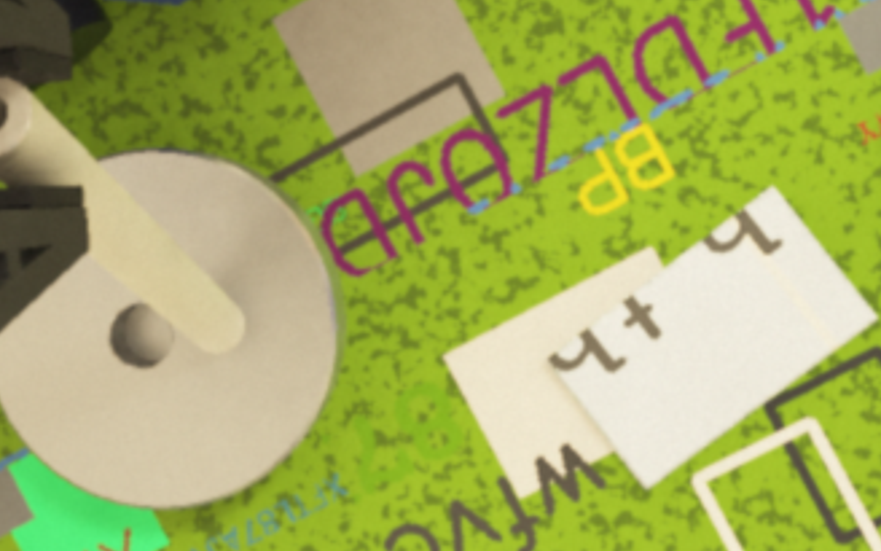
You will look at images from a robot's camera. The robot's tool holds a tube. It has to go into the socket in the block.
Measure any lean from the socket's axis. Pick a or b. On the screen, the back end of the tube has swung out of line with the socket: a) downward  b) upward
b
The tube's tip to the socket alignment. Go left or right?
left
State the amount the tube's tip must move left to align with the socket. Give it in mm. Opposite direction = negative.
12
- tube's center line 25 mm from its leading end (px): (180, 291)
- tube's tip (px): (217, 325)
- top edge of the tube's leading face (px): (219, 298)
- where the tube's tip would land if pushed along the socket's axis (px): (219, 325)
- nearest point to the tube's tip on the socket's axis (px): (138, 337)
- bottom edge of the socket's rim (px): (140, 368)
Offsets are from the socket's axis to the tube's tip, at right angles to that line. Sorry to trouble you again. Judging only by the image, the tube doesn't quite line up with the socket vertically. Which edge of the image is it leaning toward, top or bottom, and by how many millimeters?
Top, 2 mm
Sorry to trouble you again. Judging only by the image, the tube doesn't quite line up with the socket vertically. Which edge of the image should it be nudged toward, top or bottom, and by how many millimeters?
Bottom, 2 mm
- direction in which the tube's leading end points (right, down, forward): [0.16, 0.21, 0.96]
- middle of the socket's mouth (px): (140, 336)
